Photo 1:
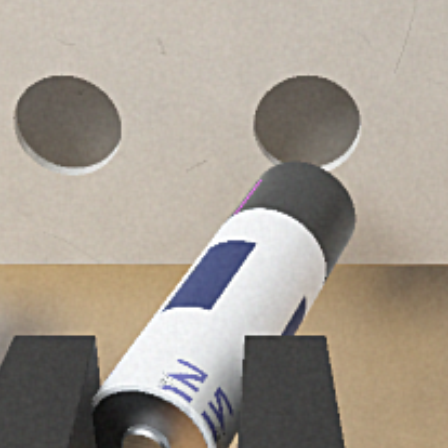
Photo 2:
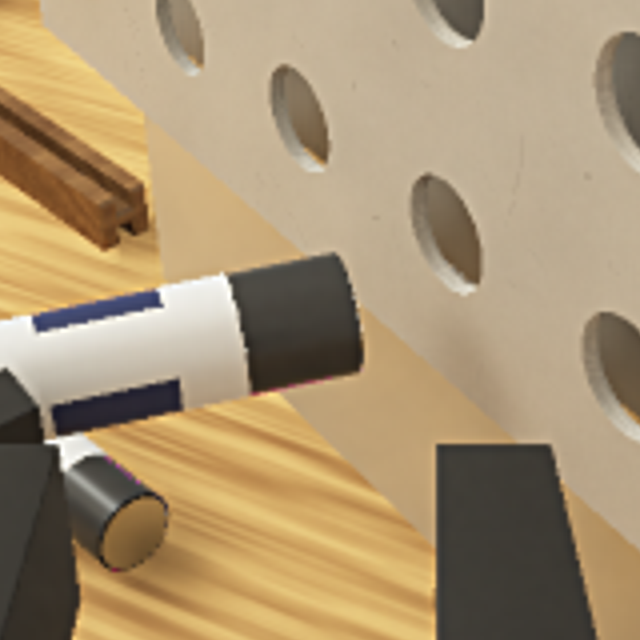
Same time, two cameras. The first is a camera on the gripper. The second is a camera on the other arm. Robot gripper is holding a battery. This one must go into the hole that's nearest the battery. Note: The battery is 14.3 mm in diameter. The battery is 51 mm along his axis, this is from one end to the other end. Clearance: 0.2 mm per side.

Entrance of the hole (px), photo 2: (445, 234)
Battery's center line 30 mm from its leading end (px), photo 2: (92, 366)
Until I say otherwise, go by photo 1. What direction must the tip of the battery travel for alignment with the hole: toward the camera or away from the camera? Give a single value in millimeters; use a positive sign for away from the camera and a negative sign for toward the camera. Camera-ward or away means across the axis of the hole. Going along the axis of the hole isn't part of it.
-5.8
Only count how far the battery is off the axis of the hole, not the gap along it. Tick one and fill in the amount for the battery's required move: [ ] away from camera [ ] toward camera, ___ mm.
Toward camera, 5.8 mm
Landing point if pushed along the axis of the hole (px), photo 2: (443, 273)
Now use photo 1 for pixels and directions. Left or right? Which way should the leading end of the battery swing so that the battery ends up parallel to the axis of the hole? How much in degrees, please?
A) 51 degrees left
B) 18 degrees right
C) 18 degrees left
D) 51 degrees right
C
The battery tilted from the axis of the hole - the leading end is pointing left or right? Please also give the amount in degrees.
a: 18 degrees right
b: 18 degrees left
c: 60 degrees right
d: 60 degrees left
a
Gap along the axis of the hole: 13.3 mm
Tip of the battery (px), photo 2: (349, 312)
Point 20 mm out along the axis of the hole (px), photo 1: (308, 193)
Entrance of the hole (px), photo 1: (307, 126)
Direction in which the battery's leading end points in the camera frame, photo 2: [0.96, -0.21, 0.19]
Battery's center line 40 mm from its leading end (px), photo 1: (186, 385)
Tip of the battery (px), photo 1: (303, 210)
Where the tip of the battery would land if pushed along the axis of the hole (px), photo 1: (303, 165)
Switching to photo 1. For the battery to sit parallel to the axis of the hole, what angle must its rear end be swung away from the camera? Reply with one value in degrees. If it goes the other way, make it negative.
-1
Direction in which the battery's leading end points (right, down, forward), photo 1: [0.31, -0.55, 0.78]
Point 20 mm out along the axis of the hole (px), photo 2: (298, 293)
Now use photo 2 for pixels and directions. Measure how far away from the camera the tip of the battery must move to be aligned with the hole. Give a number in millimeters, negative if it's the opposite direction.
-4.1
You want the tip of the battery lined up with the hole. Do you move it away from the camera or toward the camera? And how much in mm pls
Toward, 4.1 mm
